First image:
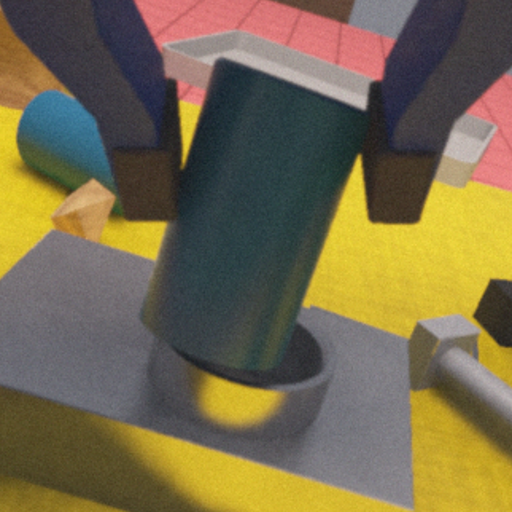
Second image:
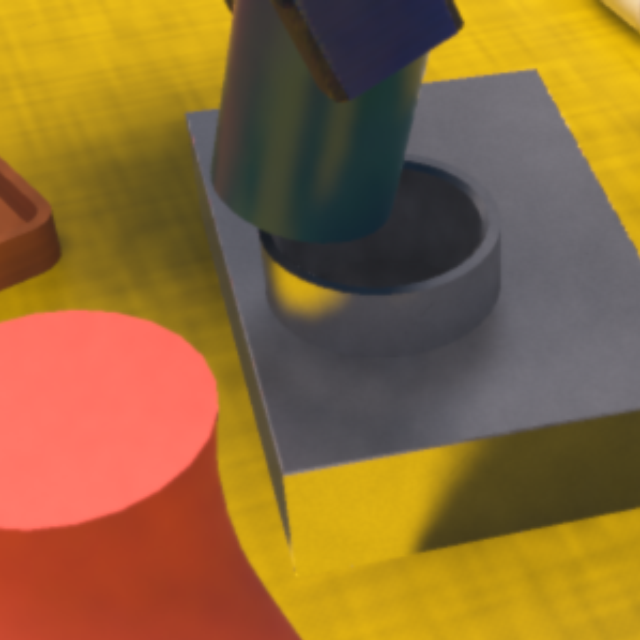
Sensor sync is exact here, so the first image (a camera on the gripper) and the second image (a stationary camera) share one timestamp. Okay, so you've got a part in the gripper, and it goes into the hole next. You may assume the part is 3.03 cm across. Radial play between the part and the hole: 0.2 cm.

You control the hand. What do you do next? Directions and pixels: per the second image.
Tilt the part's top 14° to the left, pivoting on its tip. Move the part 12.3 mm to the right and 5.2 mm toward the viewer. Then push it straight in.
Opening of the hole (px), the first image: (249, 334)
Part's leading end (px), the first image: (211, 335)
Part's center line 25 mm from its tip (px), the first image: (251, 217)
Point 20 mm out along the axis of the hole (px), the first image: (273, 252)
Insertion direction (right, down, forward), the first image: [-0.26, 0.79, 0.55]
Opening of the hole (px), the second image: (380, 220)
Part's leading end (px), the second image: (303, 187)
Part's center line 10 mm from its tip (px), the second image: (312, 136)
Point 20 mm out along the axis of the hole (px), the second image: (373, 115)
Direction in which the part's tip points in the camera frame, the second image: [-0.29, 0.68, 0.67]
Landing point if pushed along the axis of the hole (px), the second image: (304, 205)
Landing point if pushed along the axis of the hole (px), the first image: (207, 350)
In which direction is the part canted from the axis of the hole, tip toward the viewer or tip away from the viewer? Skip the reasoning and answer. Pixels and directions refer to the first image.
Toward
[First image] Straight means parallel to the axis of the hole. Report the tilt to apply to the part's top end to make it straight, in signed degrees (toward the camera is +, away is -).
+13°
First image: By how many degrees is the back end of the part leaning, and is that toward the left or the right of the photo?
3°, toward the right.
